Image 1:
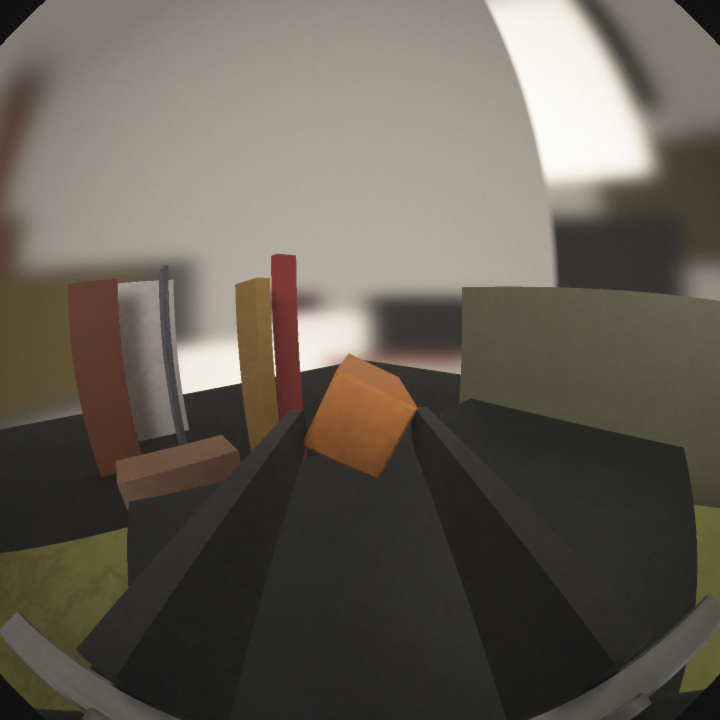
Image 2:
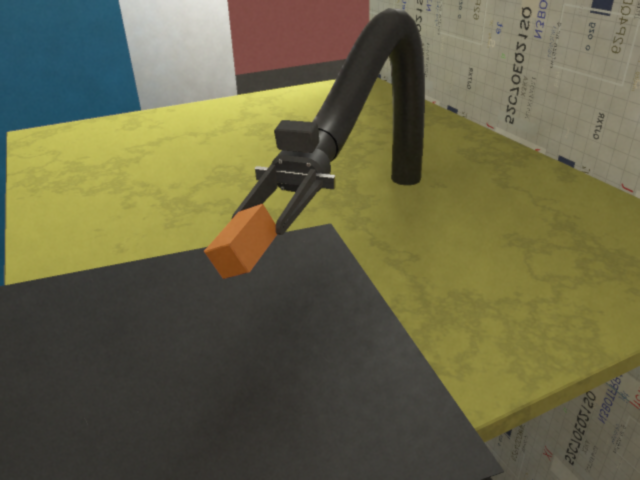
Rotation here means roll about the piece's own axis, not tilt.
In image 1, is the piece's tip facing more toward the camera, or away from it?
away

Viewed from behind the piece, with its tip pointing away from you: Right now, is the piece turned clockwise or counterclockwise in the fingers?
clockwise

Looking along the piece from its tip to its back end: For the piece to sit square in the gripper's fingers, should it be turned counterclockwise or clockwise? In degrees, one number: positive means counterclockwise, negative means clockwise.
-27

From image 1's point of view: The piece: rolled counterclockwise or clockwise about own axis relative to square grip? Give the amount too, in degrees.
clockwise, 27°

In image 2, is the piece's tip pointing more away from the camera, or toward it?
toward
